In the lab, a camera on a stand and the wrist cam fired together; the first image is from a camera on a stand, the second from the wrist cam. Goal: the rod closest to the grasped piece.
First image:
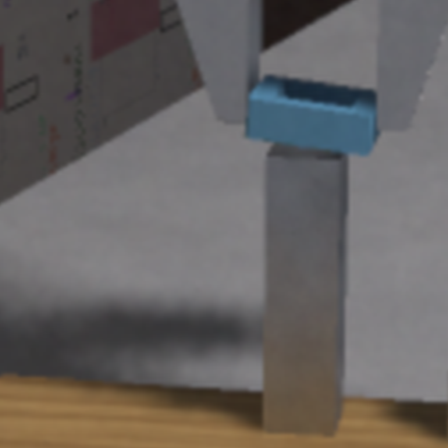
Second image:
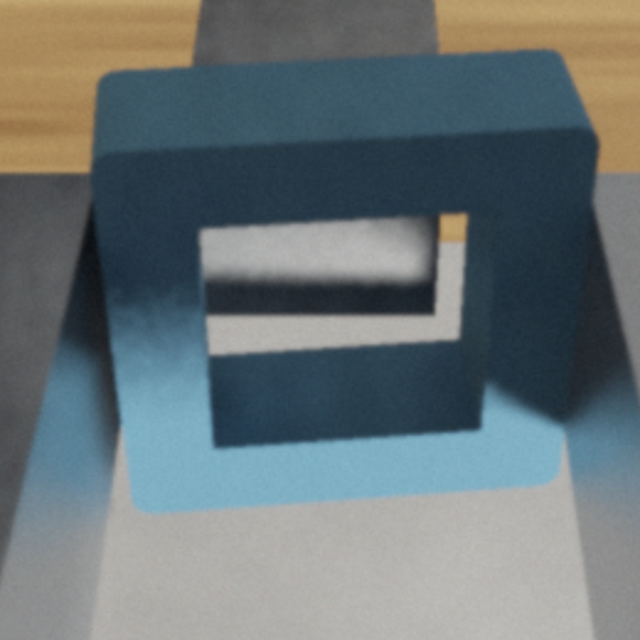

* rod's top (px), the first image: x=307, y=148
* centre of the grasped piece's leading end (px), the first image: x=314, y=134
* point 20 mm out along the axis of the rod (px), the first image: x=309, y=56
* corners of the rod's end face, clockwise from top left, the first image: x=276, y=136, x=349, y=140, x=340, y=160, x=265, y=156
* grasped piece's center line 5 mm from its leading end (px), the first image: x=316, y=111
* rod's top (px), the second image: x=316, y=224
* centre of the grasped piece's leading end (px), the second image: x=334, y=246
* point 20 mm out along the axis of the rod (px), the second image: x=311, y=463
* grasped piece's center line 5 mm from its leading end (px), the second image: x=342, y=297
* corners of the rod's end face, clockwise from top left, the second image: x=182, y=122, x=446, y=122, x=435, y=316, x=199, y=316
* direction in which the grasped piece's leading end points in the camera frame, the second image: [-0.10, -0.60, 0.79]
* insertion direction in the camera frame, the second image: [0.00, -0.65, 0.76]
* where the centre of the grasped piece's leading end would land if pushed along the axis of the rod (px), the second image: x=334, y=217
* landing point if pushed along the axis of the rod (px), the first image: x=313, y=147
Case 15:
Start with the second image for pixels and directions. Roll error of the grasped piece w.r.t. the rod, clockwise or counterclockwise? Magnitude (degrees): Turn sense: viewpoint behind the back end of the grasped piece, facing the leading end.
0°
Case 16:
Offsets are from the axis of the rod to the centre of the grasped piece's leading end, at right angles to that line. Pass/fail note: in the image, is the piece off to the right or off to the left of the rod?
Off to the right
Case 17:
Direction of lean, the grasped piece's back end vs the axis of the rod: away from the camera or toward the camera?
toward
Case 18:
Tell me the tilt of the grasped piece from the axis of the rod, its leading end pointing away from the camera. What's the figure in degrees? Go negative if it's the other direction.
3
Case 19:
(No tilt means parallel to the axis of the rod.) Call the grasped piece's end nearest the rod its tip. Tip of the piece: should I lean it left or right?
Right.
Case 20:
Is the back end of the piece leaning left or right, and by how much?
Right, 5°
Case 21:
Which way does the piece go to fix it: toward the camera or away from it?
Away from the camera, 1 mm.
